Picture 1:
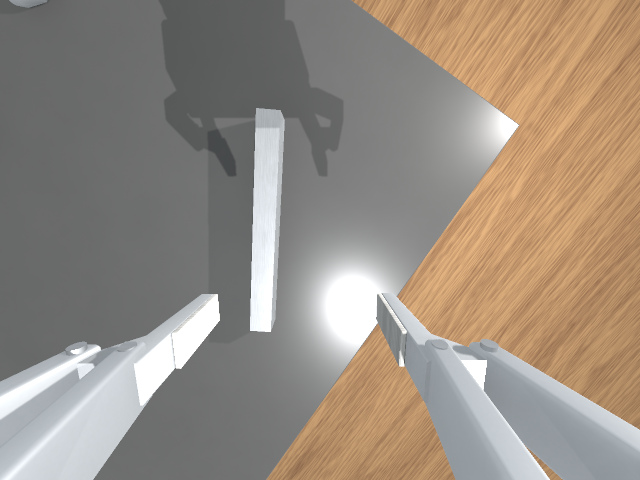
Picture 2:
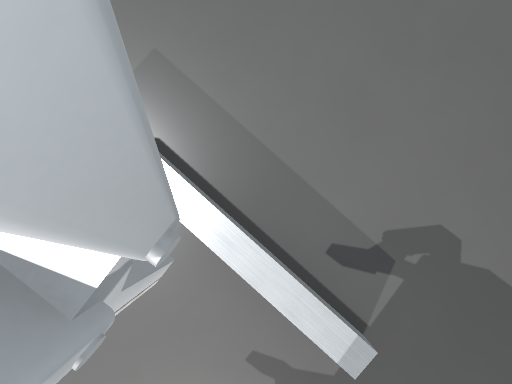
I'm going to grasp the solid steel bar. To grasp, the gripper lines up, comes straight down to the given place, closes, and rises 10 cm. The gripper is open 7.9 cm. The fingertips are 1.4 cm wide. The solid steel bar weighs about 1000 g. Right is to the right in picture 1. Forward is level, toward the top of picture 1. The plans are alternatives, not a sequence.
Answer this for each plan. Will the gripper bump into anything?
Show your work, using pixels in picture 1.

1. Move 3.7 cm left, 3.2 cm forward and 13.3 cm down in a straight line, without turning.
Path of the gripper's tip: (298, 306) to (272, 219)
Height above the table: 14.5 cm to 1.1 cm
Nothing is in the way.
Answer: No.

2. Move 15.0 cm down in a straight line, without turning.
Path of the gripper's tip: (298, 306) to (308, 246)
Height above the table: 14.5 cm to -0.5 cm
After 11.8 cm, a finger hits the solid steel bar at (267, 259).
Answer: Yes.

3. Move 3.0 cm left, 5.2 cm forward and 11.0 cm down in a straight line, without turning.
Path of the gripper's tip: (298, 306) to (274, 199)
Height above the table: 14.5 cm to 3.5 cm
Nothing is in the way.
Answer: No.

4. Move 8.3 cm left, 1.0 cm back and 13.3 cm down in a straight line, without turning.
Path of the gripper's tip: (298, 306) to (230, 259)
Height above the table: 14.5 cm to 1.1 cm
After 13.9 cm, a finger hits the solid steel bar at (273, 255).
Answer: Yes.

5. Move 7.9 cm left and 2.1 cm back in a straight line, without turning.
Path of the gripper's tip: (298, 306) to (144, 345)
Height above the table: 14.5 cm to 14.5 cm
Nothing is in the way.
Answer: No.
